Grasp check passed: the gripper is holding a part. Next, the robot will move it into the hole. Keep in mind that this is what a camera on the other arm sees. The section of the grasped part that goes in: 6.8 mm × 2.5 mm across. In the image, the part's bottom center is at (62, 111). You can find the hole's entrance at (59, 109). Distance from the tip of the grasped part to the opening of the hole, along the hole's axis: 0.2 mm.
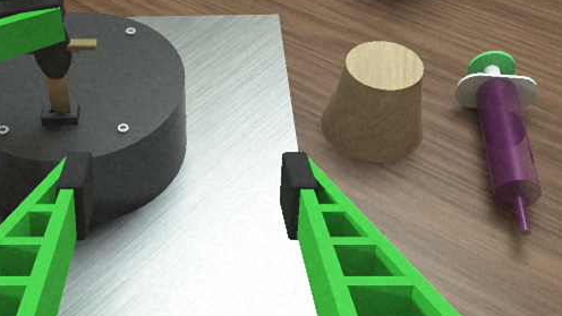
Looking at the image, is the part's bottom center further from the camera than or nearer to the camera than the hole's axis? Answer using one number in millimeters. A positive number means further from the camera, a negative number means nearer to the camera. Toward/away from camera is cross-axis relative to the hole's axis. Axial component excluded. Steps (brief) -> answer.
Bottom at (62, 111), hole at (59, 109)
Gap along the axis ≈ 0.2 mm
Pushed straight in, it lands at (62, 111)
Its miss has a component of 2.3 px nearer to the camera
Scale that way ≈ 1.88 px/mm
Offset = 2.3 / 1.88 = 1.2 mm
Answer: -1.2
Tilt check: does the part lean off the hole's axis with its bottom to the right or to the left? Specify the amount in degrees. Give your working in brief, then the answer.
Bottom at (62, 111)
20 mm back along its center line: (54, 65)
If it were straight, that would be at (53, 66)
The difference has a component of 1.1 px to the right
At about 3.02 px/mm, that's 1.1 / 3.02 = 0.4 mm
Its upper end leans asin(0.4 / 20) = 1° that way, so its bottom points to the left
Answer: Left, 1 degree
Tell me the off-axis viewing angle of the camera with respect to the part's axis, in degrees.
51 degrees
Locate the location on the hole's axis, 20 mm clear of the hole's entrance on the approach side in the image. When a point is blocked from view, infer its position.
(51, 65)
